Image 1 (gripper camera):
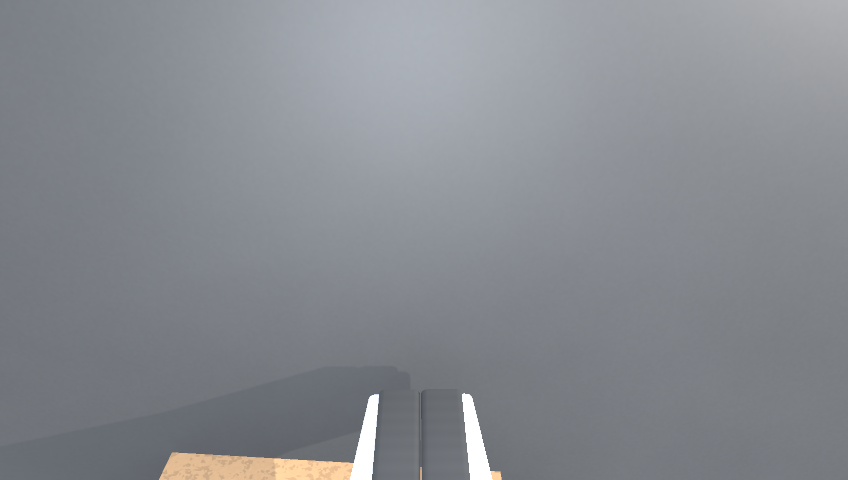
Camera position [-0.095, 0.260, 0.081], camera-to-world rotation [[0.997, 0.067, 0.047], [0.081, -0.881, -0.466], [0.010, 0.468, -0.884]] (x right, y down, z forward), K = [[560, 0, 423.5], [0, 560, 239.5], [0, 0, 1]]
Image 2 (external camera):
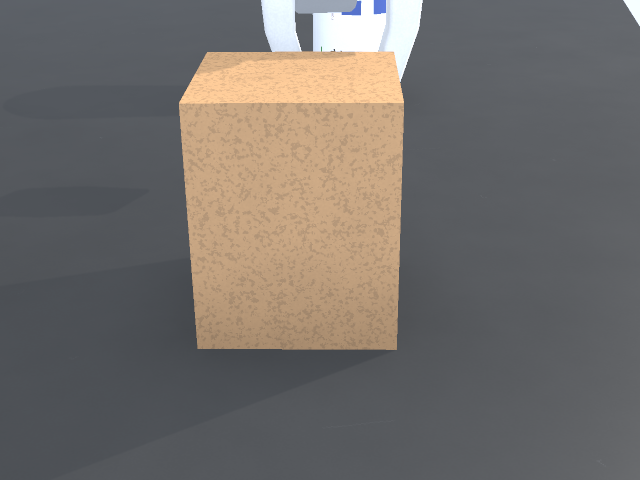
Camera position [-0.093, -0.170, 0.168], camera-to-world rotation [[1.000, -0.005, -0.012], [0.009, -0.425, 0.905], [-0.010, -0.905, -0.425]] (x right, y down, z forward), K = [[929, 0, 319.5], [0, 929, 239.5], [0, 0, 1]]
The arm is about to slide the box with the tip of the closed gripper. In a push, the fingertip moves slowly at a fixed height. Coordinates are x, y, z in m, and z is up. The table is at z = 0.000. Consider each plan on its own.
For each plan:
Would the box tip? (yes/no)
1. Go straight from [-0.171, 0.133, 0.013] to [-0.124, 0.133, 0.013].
no
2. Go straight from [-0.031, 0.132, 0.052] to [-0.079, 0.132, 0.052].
no
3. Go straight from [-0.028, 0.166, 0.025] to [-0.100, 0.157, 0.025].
no
